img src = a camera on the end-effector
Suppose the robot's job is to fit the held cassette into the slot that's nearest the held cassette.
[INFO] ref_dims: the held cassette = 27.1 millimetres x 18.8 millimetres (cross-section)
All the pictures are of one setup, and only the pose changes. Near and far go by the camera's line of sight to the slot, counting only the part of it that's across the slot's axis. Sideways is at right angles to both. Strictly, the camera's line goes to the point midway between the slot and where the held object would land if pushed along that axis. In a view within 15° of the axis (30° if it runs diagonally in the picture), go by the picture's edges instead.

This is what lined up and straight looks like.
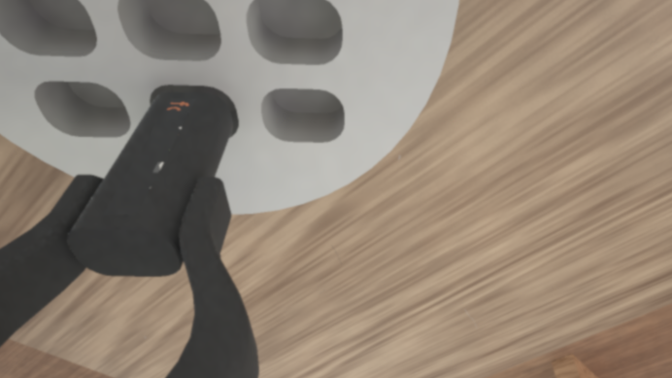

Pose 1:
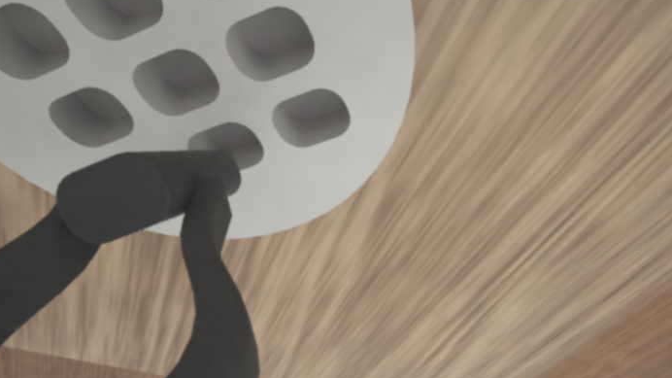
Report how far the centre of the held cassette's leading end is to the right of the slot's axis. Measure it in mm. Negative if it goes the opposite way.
-3.2
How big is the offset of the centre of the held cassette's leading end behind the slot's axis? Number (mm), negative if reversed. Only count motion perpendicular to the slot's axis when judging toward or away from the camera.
3.8
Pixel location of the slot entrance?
(226, 150)

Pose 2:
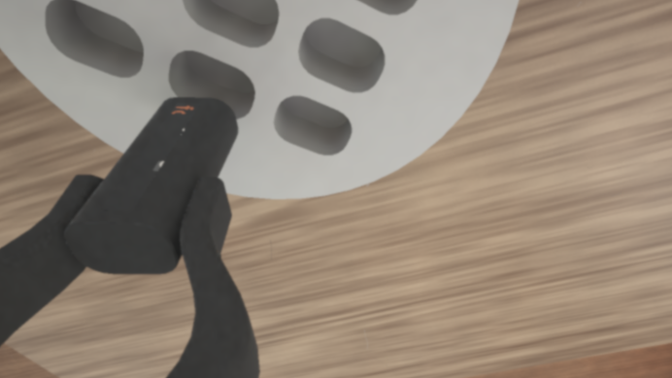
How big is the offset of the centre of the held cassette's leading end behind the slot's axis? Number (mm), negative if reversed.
8.8
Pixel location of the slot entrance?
(212, 86)

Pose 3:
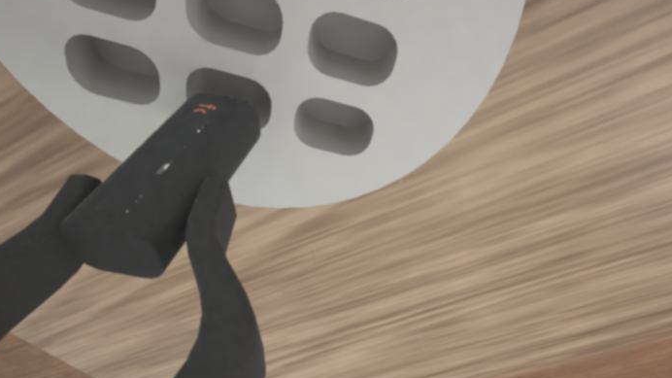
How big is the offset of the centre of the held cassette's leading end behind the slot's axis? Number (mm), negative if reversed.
3.4
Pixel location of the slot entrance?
(229, 101)

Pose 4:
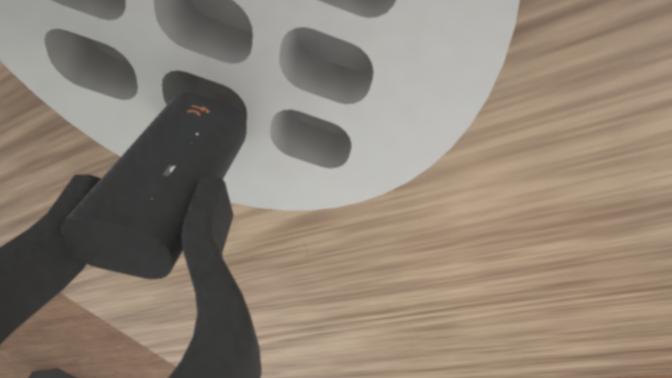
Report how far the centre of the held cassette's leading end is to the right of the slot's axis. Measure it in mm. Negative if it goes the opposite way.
4.2
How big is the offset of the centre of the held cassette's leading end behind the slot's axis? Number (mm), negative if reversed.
3.7
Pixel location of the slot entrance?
(205, 104)

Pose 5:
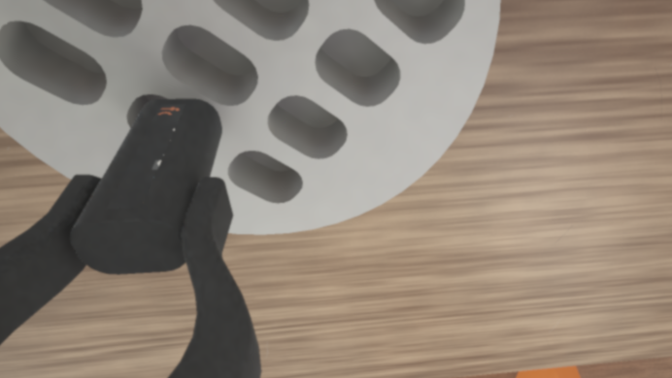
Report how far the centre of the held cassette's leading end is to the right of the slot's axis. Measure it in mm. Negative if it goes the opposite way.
2.5
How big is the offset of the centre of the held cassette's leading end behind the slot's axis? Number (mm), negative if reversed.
-5.6
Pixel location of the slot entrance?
(172, 129)

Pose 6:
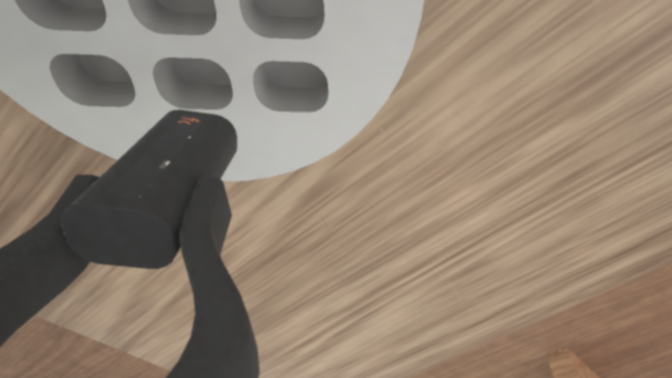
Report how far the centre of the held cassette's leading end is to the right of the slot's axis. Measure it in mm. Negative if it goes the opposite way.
10.1
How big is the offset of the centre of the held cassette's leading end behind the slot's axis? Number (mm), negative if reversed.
0.3
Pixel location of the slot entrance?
(193, 84)

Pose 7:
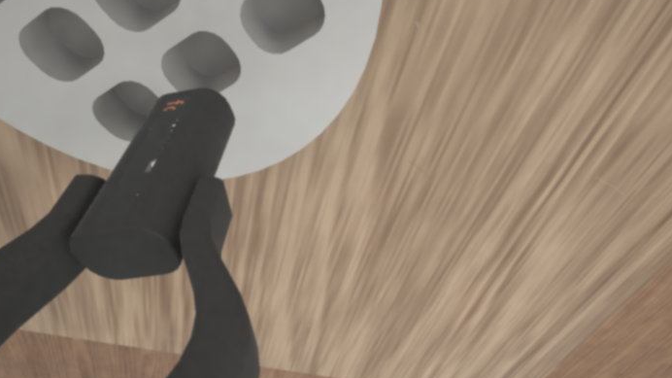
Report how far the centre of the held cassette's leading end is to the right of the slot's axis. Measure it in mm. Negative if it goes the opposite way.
6.3
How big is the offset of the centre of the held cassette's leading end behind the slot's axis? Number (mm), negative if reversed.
3.5
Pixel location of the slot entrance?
(201, 67)
